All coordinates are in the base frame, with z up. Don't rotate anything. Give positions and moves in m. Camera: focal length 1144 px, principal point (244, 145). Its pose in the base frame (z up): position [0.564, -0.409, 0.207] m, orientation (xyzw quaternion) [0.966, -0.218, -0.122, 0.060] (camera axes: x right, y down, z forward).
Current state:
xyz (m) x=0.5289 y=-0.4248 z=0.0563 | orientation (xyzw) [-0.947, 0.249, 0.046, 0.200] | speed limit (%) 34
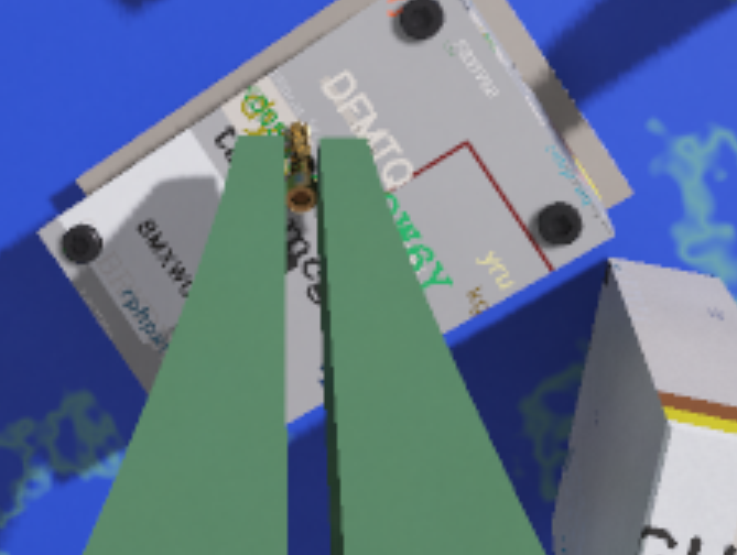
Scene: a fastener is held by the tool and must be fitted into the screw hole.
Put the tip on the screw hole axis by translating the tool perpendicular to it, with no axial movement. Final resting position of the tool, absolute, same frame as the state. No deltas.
x=0.5264 y=-0.4299 z=0.0563
